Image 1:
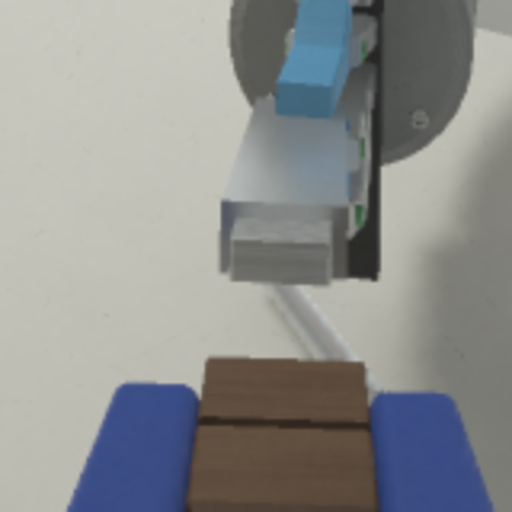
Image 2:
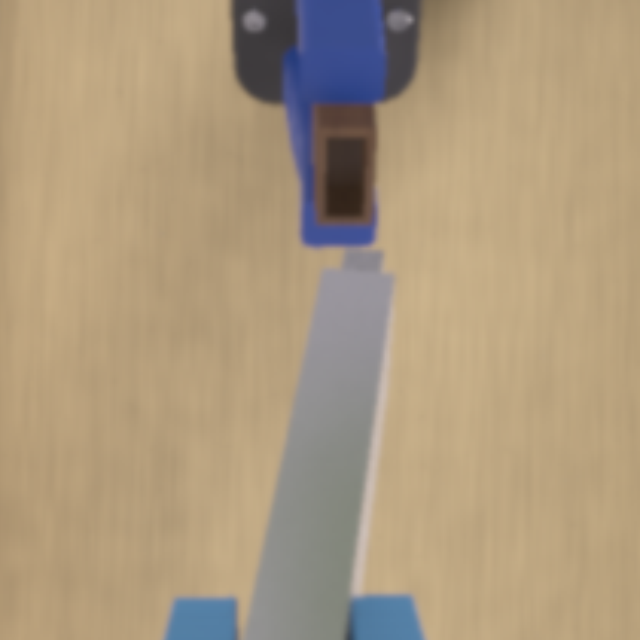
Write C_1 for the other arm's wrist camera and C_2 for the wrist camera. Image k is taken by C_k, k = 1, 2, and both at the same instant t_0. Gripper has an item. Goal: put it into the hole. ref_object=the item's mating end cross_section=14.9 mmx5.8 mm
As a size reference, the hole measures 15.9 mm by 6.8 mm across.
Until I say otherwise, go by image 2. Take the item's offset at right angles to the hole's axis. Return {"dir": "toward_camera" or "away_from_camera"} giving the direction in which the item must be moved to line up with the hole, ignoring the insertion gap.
{"dir": "toward_camera"}

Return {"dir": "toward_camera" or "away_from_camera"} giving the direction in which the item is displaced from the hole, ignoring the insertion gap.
{"dir": "away_from_camera"}

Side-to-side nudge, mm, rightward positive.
-1.5 mm

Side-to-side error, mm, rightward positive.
1.5 mm

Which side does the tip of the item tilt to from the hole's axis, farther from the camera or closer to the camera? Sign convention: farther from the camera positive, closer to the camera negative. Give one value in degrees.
+3

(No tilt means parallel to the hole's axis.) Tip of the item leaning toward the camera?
No

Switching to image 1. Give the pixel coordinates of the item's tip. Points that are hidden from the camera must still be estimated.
(280, 262)

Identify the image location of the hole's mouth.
(284, 403)

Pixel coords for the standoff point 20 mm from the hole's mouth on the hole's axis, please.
(286, 306)

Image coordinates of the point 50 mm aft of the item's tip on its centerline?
(294, 165)

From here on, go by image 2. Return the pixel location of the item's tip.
(363, 288)

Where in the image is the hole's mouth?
(345, 178)

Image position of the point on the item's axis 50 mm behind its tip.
(322, 530)

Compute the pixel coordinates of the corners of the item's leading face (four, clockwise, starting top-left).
(346, 247), (383, 250), (379, 327), (343, 324)

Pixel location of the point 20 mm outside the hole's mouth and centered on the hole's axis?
(350, 251)

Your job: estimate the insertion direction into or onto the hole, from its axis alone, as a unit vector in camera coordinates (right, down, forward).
[-0.01, -0.71, 0.71]

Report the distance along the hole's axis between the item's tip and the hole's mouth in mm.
28.0 mm

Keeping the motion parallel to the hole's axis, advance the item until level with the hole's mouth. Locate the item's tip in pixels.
(355, 183)

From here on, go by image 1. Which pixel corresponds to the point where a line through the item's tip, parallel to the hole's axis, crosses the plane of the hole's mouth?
(276, 388)

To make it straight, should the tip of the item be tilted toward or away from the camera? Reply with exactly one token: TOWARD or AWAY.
AWAY
